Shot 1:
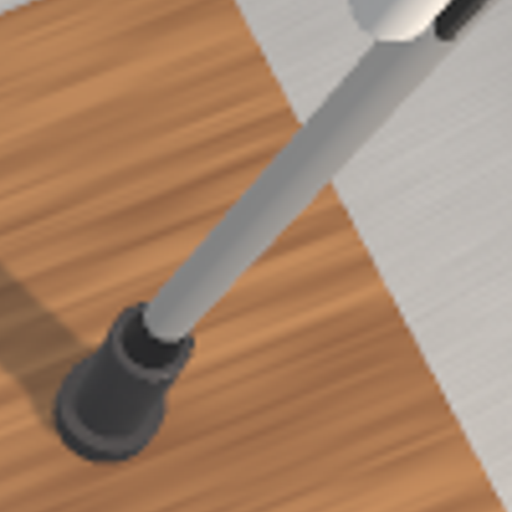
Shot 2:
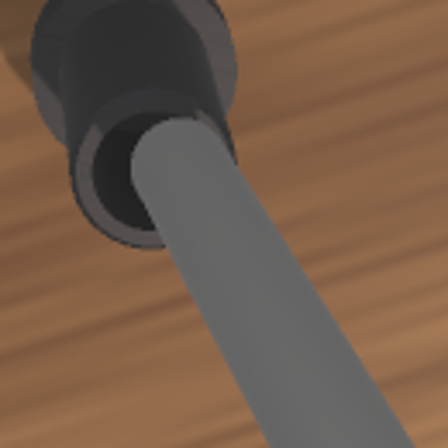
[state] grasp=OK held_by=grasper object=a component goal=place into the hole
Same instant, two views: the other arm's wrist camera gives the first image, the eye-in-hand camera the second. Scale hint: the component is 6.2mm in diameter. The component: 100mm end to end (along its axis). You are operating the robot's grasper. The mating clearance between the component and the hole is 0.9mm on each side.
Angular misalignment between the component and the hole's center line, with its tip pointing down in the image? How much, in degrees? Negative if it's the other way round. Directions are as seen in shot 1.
0
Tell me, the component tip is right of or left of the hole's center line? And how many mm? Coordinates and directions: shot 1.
right, 1.2 mm
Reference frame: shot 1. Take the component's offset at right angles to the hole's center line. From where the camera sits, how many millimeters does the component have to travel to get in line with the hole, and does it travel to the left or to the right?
1.2 mm, to the left
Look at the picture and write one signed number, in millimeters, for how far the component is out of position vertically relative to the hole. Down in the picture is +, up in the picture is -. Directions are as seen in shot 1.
-1.6 mm
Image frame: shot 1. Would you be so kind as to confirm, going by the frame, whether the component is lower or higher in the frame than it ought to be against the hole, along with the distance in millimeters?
Higher, 1.6 mm
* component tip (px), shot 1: (167, 318)
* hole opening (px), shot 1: (152, 339)
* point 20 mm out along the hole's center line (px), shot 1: (196, 270)
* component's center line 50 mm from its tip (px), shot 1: (353, 112)
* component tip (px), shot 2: (178, 165)
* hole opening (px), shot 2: (154, 171)
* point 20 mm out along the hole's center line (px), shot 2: (177, 289)
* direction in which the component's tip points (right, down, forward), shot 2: [-0.16, -0.15, 0.98]
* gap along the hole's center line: 3.0 mm
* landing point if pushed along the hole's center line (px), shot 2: (175, 149)
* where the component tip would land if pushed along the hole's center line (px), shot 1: (161, 328)
